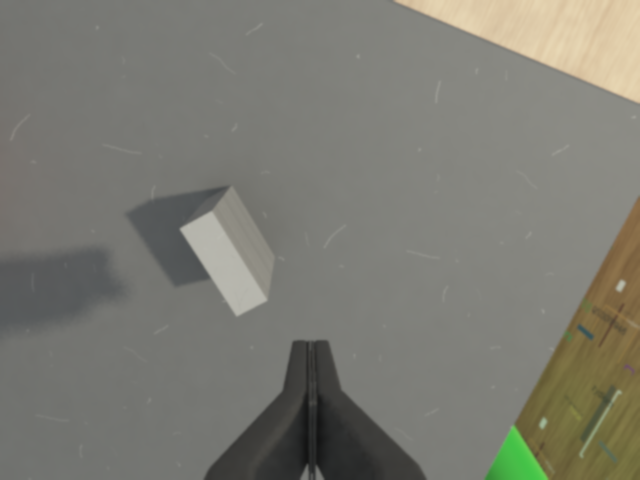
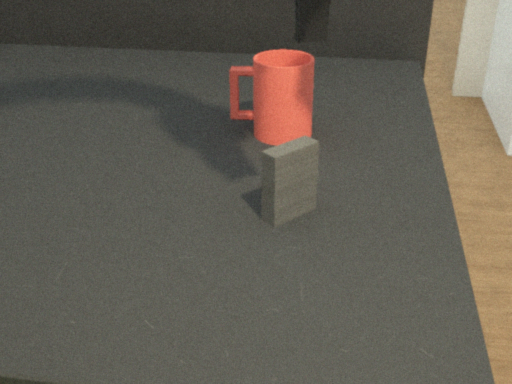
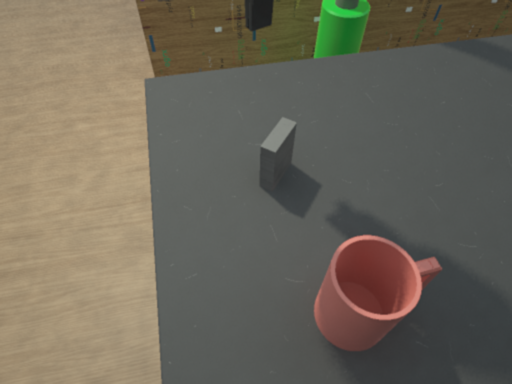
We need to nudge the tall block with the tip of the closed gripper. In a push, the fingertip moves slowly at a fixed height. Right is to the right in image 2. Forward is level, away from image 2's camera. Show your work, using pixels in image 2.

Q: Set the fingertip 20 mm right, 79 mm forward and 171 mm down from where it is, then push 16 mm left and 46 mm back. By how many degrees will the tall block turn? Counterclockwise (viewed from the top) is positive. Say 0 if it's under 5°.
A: Center of mass: [289, 181]
Path: [317, 187] to [305, 210]
Looking along the push, its line passes 16 mm left of the center of mass.
Pushing on the left turns it clockwise.
Answer: -56
